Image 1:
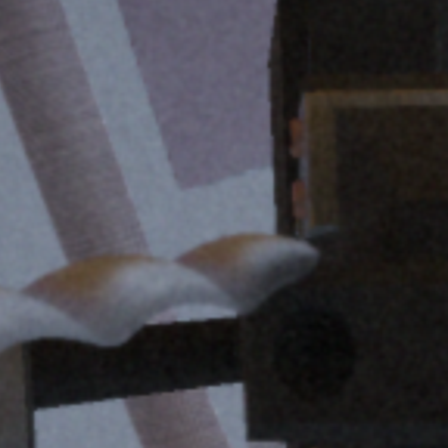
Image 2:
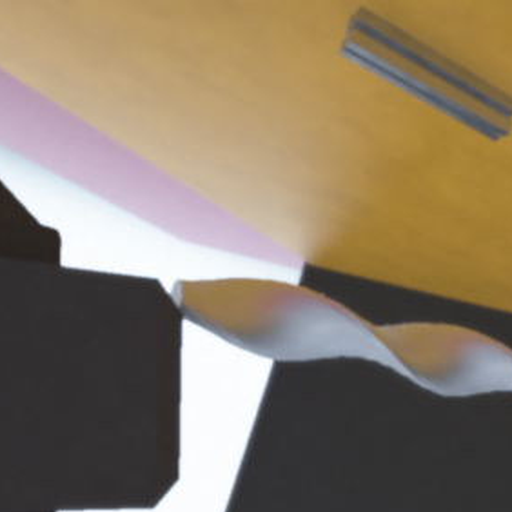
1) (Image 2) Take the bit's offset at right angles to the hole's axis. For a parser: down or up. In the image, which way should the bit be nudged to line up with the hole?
down

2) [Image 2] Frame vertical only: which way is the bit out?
Toward the top

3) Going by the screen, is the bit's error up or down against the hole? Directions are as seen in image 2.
The error is up on the screen.

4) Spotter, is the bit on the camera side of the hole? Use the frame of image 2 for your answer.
Yes

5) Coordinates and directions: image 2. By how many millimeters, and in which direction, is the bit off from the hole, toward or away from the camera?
1.0 mm toward the camera

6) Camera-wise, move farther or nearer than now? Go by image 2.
Farther

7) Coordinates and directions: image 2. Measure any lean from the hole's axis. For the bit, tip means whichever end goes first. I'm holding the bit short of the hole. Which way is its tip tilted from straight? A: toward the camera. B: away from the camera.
B

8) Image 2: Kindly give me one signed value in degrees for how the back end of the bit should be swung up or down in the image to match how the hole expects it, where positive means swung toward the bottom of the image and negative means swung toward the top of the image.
-7°

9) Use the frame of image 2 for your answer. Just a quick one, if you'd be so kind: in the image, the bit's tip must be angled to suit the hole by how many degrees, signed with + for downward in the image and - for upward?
+7°

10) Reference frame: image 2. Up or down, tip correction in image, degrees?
Down 7°
